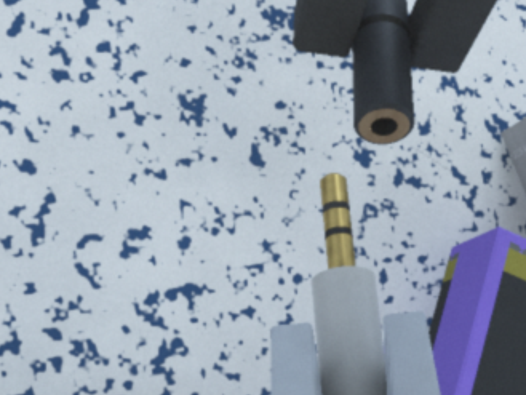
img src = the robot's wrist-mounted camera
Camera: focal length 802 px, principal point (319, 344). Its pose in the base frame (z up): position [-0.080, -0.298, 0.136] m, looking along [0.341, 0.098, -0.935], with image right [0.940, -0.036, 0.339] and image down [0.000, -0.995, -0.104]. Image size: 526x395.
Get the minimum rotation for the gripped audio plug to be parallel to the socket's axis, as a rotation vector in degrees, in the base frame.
[-6, -1, -7]
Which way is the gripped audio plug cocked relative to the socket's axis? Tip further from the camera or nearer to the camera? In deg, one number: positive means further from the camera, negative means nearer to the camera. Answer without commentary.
-8
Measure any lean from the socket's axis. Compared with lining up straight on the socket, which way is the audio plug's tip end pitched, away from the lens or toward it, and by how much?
Toward the lens, 8°
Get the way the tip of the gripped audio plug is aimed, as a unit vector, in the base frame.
[0.02, 0.98, -0.21]
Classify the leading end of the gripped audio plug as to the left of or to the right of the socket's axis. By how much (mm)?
6.9 mm left
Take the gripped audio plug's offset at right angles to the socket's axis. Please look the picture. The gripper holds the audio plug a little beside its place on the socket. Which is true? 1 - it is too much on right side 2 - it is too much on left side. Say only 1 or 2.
2
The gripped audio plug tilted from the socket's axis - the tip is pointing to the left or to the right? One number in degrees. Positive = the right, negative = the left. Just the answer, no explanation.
-5
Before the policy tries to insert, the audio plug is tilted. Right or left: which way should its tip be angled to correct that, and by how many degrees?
Right, 5 degrees
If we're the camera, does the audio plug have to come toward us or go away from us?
away from us
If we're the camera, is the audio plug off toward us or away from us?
toward us
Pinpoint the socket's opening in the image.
(384, 126)
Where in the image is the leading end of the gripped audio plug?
(332, 177)
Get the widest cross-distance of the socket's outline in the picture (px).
27
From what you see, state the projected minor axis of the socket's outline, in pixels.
18
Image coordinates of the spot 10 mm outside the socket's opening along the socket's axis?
(386, 186)
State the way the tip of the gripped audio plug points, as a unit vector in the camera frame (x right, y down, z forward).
[-0.08, -0.95, 0.30]
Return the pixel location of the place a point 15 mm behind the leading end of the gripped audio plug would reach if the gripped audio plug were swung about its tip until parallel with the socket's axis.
(333, 279)
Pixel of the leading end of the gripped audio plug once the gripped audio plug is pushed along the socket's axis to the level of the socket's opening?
(332, 115)
